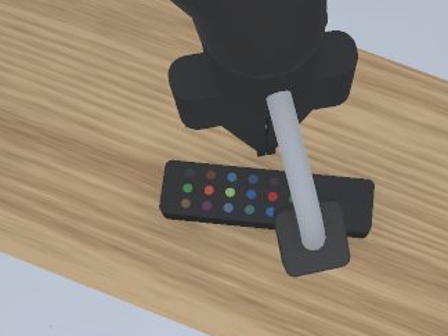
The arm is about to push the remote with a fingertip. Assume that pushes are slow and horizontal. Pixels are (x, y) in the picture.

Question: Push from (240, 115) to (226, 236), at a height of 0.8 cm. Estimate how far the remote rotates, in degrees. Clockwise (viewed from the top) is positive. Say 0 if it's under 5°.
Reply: -38

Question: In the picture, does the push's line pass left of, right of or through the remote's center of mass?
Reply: Left of it

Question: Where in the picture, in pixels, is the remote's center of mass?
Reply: (267, 199)

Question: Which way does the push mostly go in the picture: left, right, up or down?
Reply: down
